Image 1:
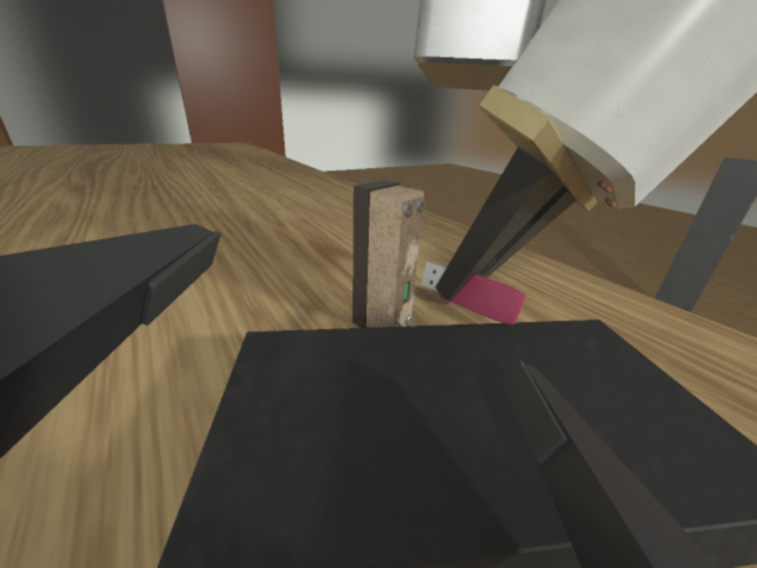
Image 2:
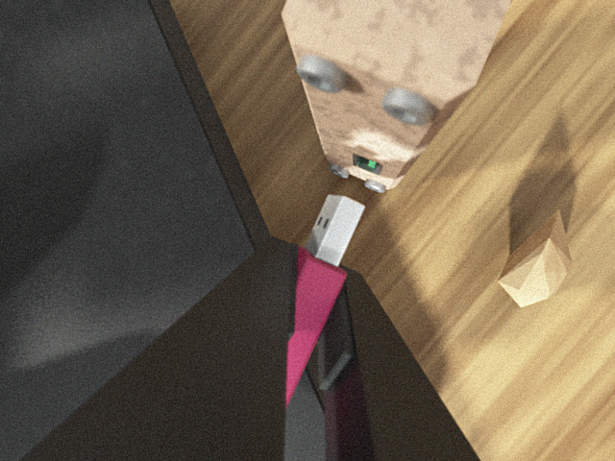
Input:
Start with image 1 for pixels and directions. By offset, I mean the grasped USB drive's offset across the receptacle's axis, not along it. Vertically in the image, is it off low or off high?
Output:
High
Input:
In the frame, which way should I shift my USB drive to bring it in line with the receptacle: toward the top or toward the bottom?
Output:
bottom
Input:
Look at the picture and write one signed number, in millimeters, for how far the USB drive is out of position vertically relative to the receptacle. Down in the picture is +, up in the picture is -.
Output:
-12.6 mm
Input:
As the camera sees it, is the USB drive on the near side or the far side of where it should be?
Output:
the near side
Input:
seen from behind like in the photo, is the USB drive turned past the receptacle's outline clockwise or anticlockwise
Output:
clockwise
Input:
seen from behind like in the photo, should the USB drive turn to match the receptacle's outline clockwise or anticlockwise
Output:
anticlockwise
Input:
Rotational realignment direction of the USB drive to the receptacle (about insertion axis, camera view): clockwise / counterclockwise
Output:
counterclockwise
